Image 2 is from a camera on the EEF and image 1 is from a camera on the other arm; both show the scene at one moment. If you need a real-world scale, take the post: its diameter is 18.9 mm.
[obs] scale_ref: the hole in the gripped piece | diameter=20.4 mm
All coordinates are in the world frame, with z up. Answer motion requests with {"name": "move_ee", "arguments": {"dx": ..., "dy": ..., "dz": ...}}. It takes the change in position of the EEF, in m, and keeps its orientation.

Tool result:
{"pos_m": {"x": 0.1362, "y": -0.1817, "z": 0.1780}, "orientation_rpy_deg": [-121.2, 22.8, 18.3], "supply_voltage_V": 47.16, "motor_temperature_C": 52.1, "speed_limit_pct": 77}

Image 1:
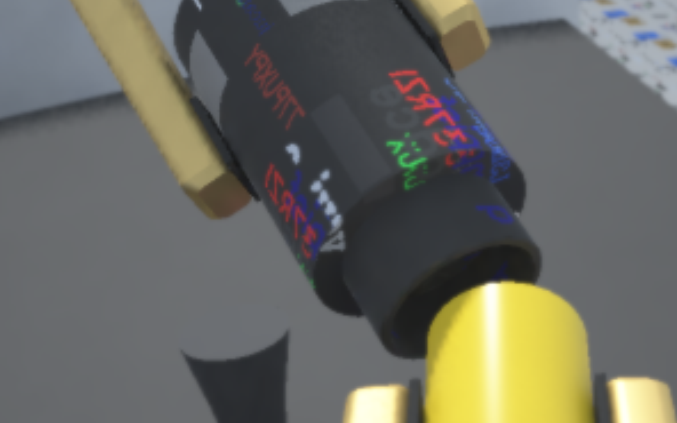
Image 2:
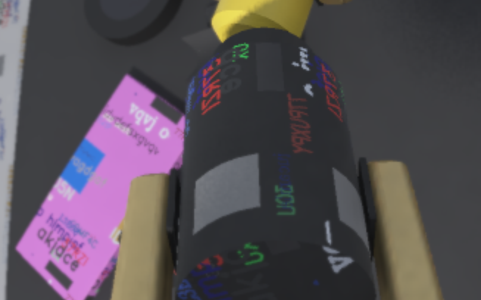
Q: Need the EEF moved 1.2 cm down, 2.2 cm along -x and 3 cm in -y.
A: {"name": "move_ee", "arguments": {"dx": -0.0220, "dy": -0.0300, "dz": -0.0120}}
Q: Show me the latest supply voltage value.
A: 47.16 V
